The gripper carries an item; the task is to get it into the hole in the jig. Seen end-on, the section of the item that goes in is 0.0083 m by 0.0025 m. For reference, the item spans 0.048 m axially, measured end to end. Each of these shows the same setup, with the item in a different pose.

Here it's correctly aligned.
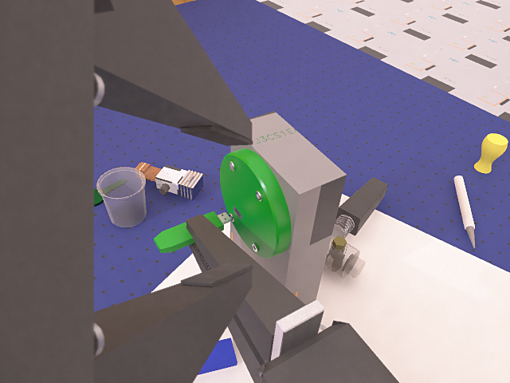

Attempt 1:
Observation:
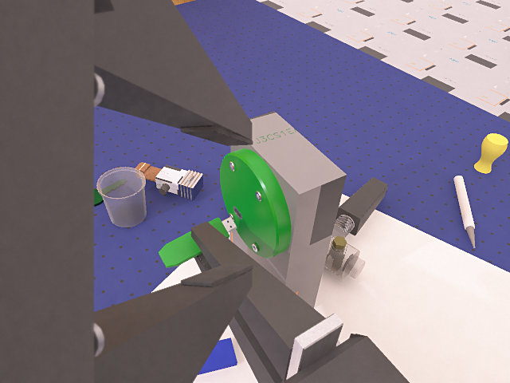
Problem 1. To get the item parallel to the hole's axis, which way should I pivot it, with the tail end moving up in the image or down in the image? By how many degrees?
up, 5.1 degrees

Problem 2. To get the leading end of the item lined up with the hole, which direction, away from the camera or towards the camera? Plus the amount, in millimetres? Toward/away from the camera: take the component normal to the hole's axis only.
away, 10.4 mm

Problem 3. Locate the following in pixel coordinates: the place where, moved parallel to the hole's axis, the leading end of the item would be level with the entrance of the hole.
(246, 217)

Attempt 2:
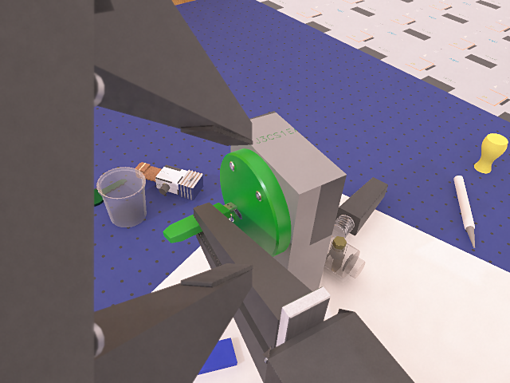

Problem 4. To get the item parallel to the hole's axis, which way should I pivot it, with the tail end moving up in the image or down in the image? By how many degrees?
up, 3.4 degrees

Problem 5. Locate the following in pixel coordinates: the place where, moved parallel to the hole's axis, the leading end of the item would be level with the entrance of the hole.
(234, 205)

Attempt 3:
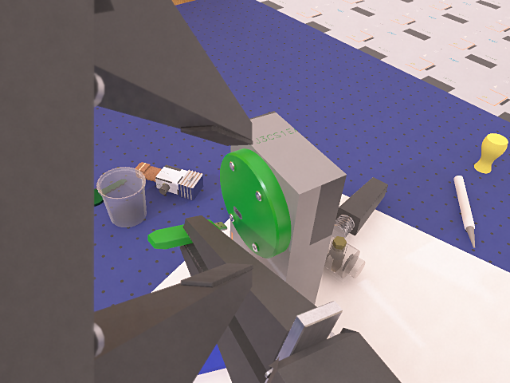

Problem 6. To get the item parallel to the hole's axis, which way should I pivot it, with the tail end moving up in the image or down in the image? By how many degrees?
down, 9.0 degrees

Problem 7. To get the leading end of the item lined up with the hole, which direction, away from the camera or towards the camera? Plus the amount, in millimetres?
away, 2.8 mm

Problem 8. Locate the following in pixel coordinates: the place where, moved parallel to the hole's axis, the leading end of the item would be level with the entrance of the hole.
(241, 218)

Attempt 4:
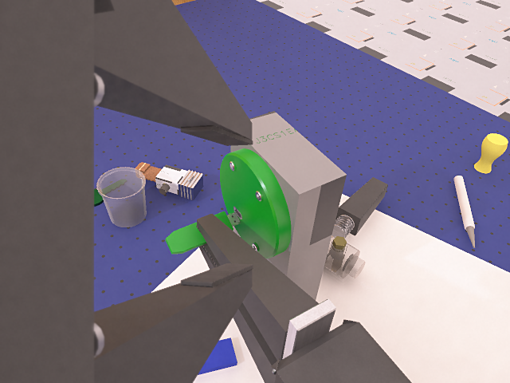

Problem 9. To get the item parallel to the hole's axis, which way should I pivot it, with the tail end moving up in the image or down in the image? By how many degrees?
down, 0.1 degrees

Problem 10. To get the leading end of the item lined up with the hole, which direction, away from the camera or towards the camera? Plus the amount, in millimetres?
towards, 2.9 mm

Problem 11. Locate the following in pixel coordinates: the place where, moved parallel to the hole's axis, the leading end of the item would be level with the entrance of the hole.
(237, 217)

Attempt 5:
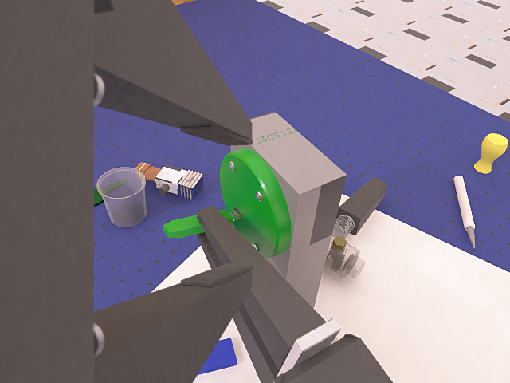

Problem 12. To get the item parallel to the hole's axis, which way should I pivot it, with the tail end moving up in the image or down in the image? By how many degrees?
down, 8.6 degrees

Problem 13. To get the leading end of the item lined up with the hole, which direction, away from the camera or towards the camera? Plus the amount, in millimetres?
away, 1.3 mm

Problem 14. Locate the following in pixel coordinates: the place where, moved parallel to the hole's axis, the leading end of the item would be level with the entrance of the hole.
(239, 214)

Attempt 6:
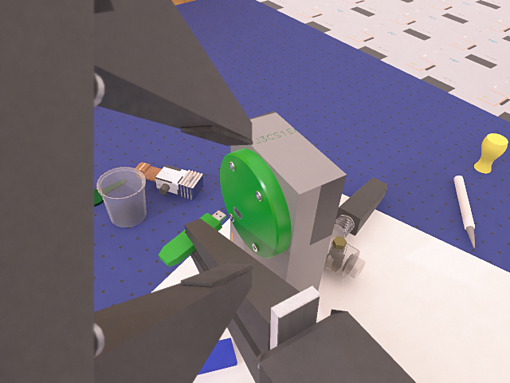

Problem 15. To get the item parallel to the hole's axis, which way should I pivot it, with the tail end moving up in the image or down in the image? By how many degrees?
up, 15.6 degrees

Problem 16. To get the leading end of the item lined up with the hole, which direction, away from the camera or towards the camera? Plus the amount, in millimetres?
towards, 2.9 mm

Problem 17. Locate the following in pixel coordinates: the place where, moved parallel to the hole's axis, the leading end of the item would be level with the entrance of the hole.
(234, 208)
